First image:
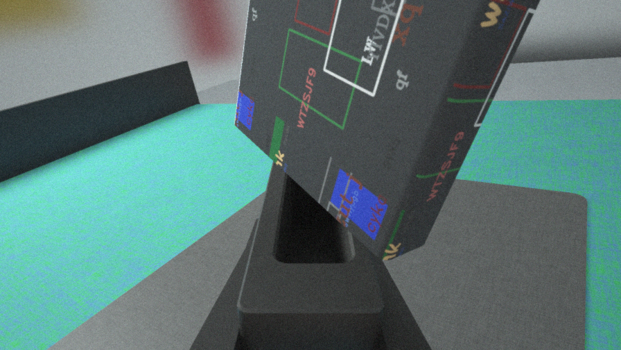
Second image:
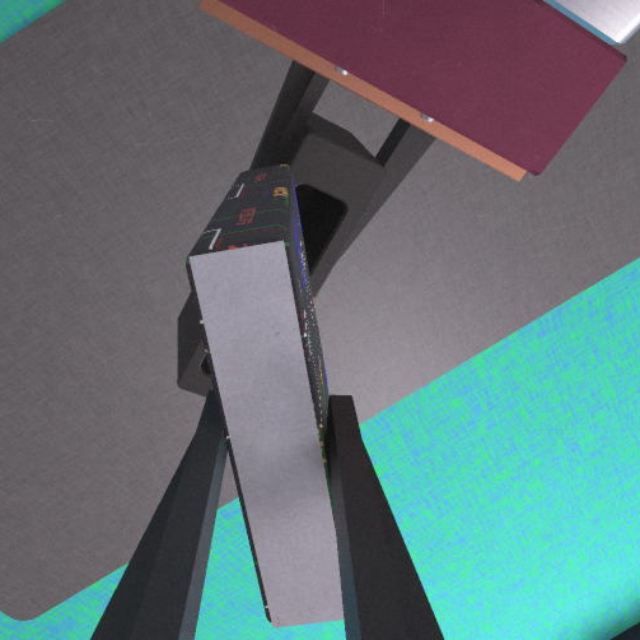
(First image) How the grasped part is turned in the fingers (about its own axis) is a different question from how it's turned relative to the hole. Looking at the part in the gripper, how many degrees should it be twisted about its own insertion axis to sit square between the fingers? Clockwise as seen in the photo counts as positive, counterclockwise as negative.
12°
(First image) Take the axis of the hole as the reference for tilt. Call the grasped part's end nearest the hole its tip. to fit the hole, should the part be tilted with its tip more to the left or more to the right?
right
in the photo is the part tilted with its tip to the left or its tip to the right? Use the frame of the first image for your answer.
left
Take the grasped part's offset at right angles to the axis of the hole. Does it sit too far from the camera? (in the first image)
No.
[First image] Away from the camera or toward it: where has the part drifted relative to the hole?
Toward it
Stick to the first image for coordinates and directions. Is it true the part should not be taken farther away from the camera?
No
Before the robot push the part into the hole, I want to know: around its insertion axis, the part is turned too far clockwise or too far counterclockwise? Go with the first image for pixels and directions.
Too far counterclockwise
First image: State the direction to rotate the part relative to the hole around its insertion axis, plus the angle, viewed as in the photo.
clockwise, 37°
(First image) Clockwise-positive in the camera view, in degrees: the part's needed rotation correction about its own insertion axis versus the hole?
37°
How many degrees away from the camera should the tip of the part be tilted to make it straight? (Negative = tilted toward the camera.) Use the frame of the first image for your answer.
-5°
